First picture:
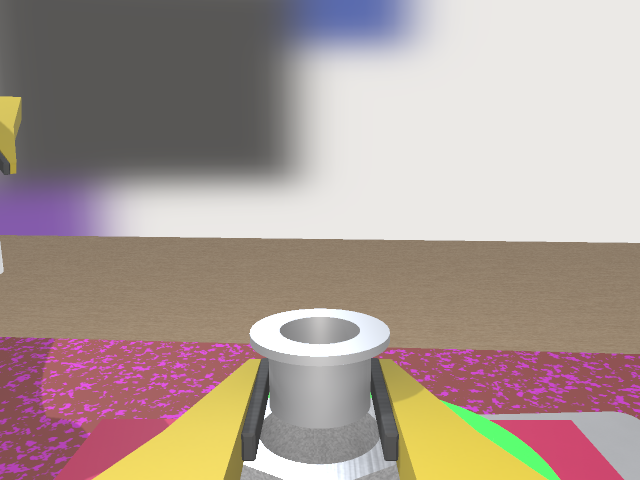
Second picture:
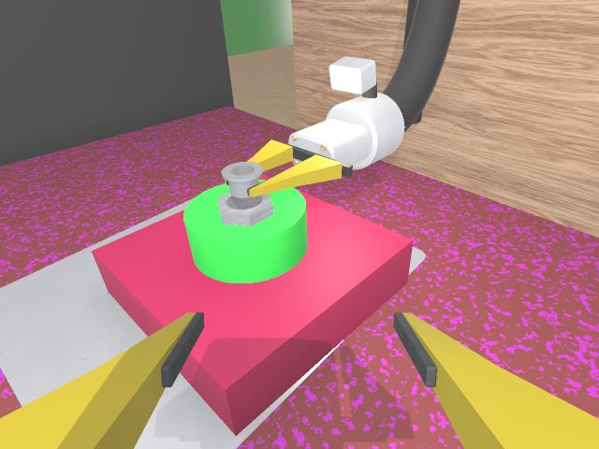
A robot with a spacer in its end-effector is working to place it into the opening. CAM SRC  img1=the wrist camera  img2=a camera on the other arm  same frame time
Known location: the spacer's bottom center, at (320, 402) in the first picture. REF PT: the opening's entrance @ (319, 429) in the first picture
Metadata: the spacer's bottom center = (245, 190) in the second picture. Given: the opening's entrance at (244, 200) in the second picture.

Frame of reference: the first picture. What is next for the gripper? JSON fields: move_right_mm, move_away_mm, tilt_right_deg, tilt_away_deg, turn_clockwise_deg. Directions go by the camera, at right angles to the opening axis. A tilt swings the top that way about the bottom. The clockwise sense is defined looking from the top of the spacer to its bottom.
{"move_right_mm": -0.1, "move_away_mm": 1.8, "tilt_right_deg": 0, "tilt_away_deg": 0, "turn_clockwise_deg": 0}
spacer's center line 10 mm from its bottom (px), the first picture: (319, 360)
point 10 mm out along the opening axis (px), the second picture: (242, 188)
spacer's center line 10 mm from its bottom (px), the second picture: (243, 179)
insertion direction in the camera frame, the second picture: [0.04, 0.84, 0.55]
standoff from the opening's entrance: 7.5 mm
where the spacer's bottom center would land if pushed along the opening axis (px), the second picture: (246, 199)
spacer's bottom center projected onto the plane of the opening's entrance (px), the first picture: (320, 433)
